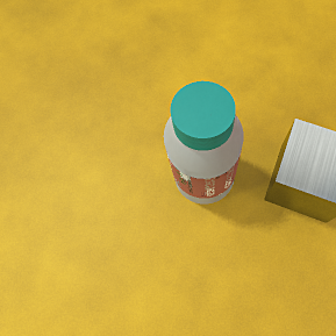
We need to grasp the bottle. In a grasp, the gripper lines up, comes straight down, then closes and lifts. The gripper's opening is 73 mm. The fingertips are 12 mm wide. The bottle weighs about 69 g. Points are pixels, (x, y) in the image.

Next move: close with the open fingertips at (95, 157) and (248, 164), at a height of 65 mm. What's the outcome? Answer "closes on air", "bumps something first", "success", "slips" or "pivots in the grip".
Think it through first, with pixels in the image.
Way in: clear.
The fingers overlap it by 24 mm from their tips.
They meet a corner or a slope.
That's too steep for friction to hold.
Answer: slips
